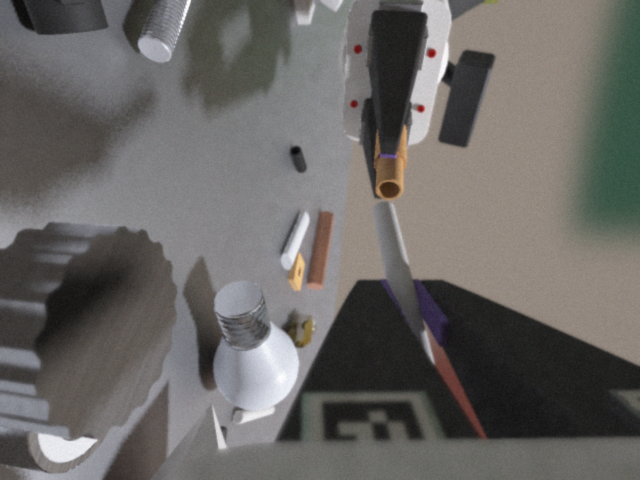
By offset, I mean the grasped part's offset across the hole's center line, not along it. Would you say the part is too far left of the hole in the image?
Yes

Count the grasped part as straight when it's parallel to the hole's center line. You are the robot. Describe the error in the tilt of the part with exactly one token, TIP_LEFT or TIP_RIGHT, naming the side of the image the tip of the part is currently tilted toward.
TIP_LEFT

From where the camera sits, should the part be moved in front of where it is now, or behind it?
behind

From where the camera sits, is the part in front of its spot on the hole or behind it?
in front

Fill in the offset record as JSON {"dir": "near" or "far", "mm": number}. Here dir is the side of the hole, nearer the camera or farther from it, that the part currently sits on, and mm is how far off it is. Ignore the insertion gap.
{"dir": "near", "mm": 8.4}
